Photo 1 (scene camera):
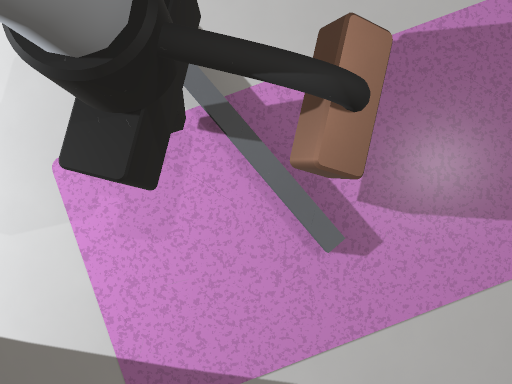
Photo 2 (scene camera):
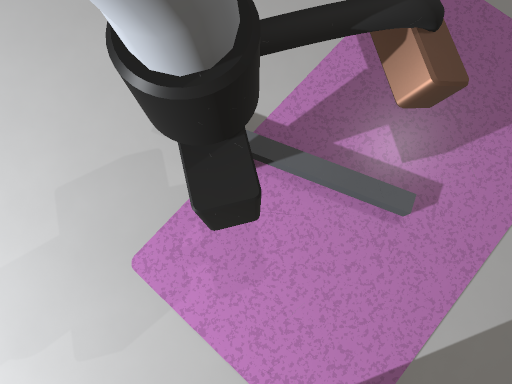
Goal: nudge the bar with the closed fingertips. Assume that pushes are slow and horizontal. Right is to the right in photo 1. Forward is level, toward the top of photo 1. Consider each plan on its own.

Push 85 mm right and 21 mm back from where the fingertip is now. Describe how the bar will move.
It slides along with almost no turn.

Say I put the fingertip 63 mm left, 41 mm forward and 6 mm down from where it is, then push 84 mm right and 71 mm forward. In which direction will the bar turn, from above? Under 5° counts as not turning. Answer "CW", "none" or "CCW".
CW

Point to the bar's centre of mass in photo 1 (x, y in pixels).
(242, 136)
